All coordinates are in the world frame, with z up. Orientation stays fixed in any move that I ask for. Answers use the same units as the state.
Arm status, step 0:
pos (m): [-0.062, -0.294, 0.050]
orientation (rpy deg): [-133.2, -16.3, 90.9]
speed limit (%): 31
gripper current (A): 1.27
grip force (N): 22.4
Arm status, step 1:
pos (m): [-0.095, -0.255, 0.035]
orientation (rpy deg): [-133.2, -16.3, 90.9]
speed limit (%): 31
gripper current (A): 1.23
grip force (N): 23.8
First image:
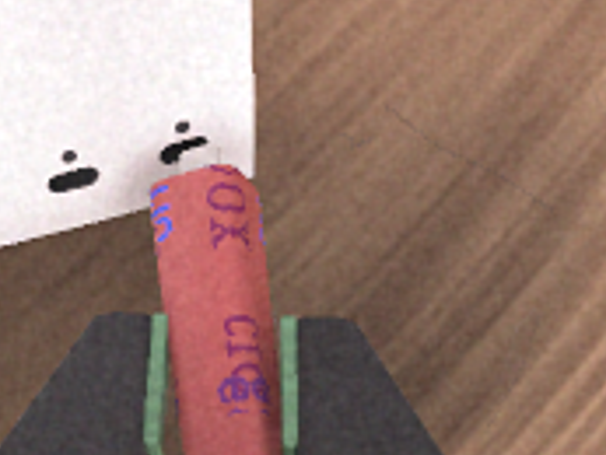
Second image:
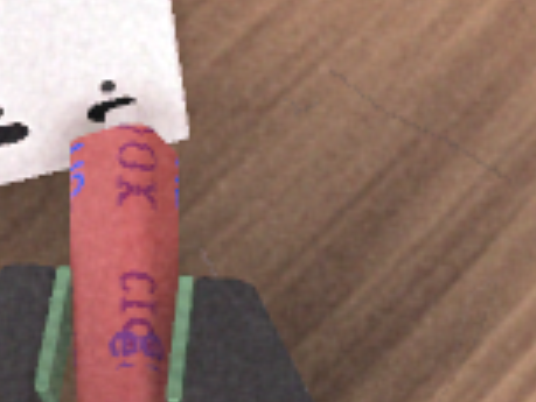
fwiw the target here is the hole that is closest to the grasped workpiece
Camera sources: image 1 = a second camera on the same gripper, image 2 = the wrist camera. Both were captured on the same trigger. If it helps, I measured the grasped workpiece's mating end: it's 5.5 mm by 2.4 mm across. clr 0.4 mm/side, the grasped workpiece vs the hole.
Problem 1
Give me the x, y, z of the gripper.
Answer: [-0.095, -0.255, 0.035]

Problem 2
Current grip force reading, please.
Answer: 23.8 N

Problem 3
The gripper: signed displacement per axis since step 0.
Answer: [-0.033, 0.039, -0.015]
